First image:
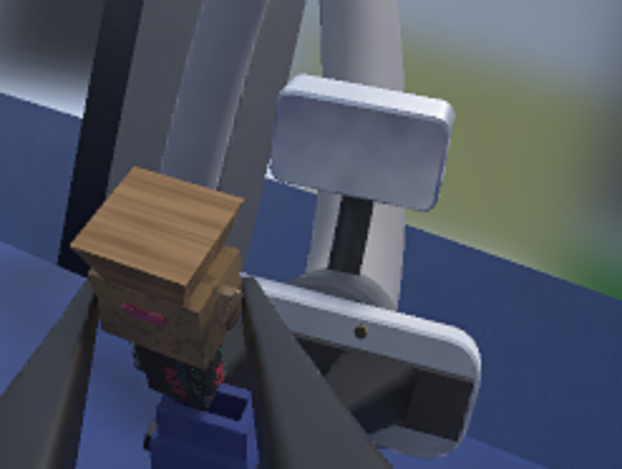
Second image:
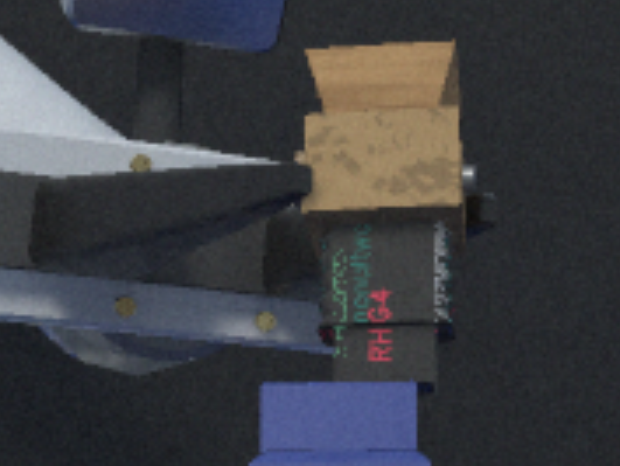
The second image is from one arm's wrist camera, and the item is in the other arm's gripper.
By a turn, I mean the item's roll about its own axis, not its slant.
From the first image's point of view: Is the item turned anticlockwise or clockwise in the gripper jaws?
clockwise
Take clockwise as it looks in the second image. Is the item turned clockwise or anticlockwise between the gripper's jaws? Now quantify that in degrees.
28.7° anticlockwise
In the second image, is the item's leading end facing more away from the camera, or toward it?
toward
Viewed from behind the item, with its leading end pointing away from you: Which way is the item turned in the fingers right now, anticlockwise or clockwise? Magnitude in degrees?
28.7° clockwise
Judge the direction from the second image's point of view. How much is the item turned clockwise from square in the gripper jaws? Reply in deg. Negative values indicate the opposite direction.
-28.7
